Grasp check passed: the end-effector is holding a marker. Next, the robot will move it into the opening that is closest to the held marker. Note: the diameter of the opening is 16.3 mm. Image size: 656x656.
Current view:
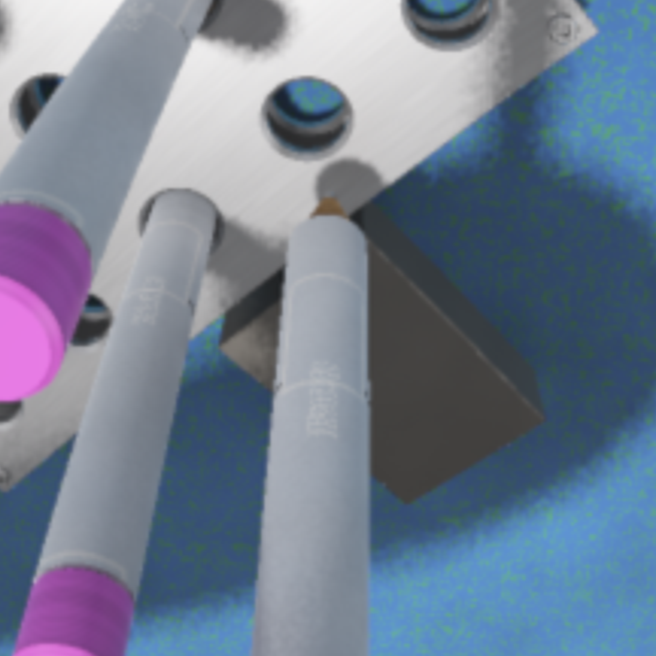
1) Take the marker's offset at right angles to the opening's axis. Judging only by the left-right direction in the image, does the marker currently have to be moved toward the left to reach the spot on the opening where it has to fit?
Yes

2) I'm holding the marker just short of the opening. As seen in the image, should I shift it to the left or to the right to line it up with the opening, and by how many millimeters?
To the left, 5.2 mm

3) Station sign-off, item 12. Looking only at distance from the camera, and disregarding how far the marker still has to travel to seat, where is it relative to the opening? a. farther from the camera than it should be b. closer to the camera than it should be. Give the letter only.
a

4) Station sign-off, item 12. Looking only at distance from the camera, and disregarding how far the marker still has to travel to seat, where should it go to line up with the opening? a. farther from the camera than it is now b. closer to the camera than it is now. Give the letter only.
b

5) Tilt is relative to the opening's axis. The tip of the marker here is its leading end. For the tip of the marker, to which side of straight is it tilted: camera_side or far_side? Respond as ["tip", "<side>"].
["tip", "camera_side"]

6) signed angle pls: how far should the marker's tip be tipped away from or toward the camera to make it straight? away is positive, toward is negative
+4.8°
